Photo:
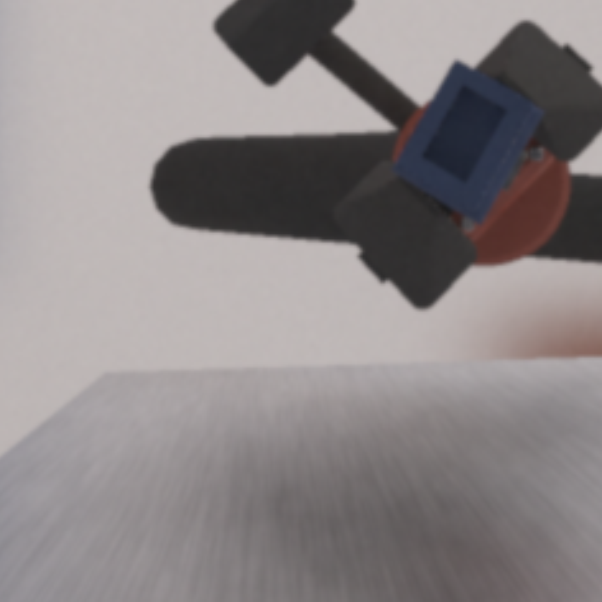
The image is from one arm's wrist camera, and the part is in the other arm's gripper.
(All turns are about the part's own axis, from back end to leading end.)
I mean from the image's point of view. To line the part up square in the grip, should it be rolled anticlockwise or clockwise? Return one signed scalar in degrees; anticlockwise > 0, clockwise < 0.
-14
